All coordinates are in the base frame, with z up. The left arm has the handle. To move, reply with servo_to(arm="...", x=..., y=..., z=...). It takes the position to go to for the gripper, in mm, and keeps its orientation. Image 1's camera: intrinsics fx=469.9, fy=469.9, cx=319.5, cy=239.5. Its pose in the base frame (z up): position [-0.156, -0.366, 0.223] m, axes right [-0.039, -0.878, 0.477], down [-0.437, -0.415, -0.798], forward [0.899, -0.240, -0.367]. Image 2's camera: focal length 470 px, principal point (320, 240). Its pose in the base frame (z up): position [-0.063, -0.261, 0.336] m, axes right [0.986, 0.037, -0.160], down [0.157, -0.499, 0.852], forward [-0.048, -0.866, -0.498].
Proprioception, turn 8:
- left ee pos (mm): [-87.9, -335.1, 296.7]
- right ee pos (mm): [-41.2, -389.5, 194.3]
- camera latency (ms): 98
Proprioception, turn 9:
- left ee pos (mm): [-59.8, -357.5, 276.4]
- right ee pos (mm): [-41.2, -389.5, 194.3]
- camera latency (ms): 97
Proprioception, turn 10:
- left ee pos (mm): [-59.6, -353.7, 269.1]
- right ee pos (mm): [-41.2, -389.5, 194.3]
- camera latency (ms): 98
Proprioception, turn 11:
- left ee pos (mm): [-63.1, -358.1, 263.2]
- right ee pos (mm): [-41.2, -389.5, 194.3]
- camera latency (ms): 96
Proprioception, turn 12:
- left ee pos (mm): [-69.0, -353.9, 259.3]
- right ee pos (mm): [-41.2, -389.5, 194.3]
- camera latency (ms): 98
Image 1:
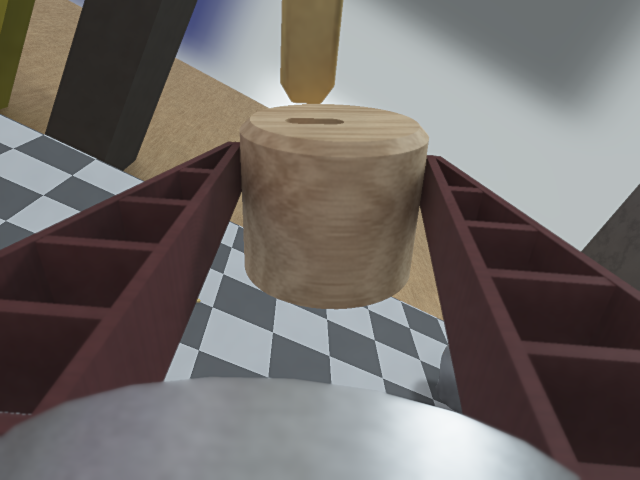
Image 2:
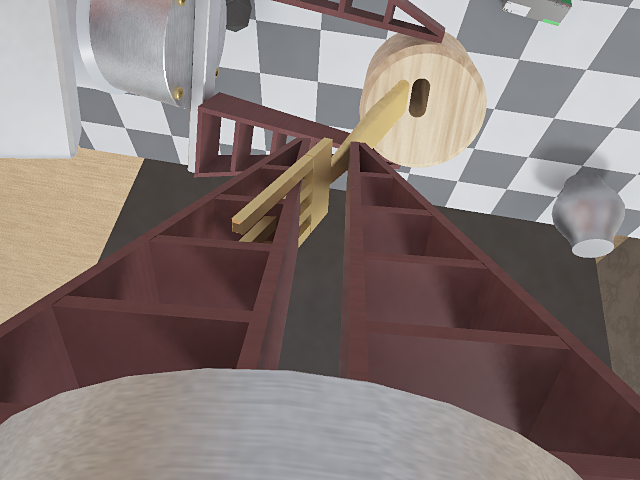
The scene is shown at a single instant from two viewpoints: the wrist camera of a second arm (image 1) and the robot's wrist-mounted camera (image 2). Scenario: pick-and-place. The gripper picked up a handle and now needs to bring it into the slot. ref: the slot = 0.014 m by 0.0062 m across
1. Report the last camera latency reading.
98 ms

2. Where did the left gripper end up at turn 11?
[-63.1, -358.1, 263.2]

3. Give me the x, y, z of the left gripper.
[-69.0, -353.9, 259.3]
